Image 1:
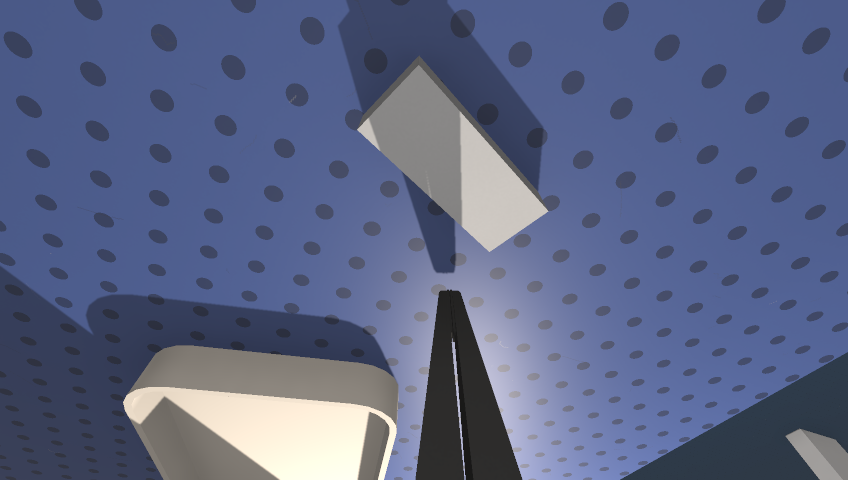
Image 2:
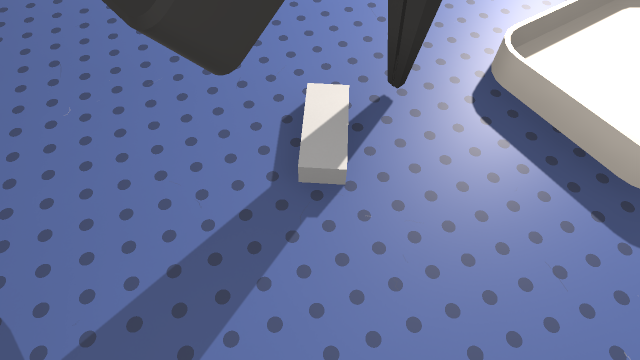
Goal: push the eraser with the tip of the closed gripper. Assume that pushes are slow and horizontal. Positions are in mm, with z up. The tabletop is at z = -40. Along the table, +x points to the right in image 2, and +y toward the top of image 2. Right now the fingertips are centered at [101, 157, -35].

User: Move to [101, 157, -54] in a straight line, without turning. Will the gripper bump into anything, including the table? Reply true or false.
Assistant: true
